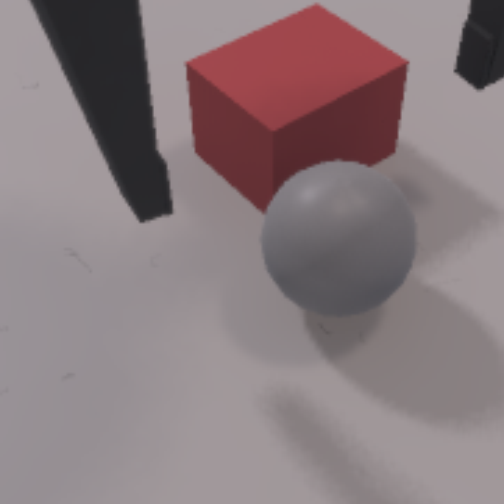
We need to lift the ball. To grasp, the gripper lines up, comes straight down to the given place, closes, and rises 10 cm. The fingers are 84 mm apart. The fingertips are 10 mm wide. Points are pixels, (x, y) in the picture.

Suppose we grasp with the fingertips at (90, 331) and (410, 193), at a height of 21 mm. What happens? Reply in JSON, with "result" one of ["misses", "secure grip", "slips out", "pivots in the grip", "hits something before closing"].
{"result": "secure grip"}
